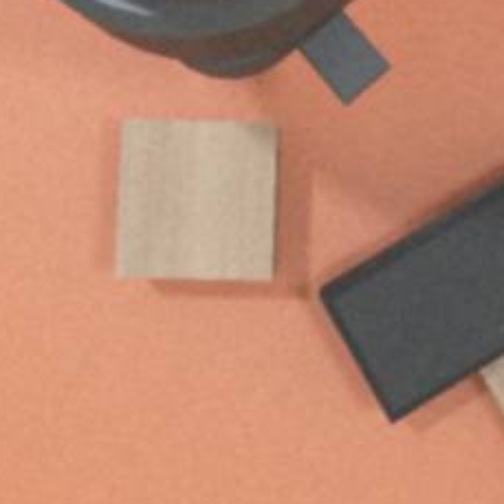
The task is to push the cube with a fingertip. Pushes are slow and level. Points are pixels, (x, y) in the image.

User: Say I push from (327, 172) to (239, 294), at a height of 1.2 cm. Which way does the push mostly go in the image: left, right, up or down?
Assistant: down

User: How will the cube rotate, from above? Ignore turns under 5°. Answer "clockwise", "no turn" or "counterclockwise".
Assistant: clockwise
